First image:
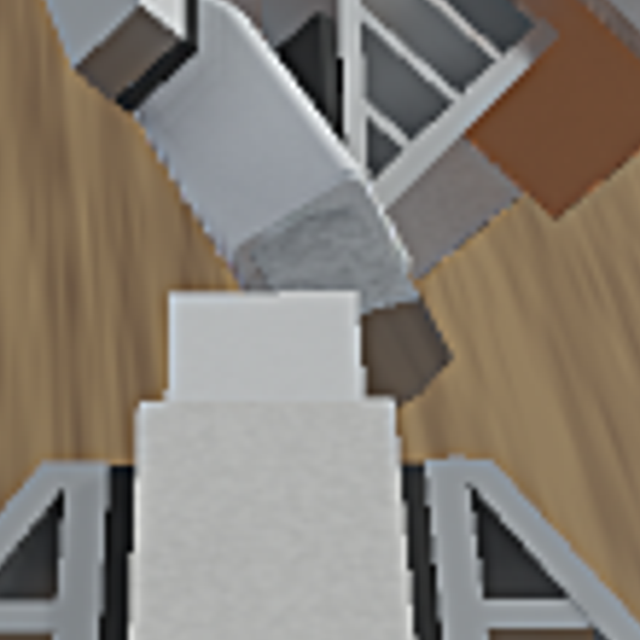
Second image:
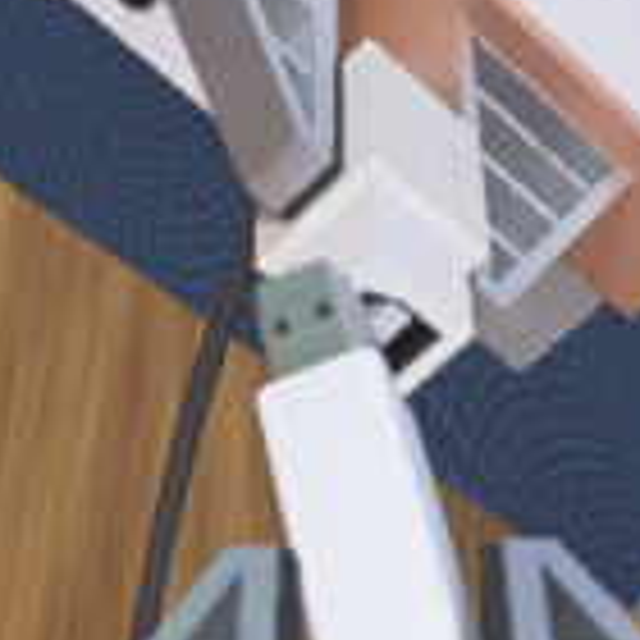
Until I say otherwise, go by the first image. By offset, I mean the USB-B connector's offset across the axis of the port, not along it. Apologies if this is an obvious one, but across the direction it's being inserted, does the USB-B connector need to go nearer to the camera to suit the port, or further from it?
nearer

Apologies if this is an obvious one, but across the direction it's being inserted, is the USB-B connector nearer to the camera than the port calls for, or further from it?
further

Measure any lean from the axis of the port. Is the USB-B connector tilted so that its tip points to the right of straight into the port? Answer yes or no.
yes

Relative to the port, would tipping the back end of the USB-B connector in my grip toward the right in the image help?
Yes

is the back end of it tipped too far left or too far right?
left

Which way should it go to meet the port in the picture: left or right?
Left

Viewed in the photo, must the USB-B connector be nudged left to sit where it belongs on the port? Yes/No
Yes
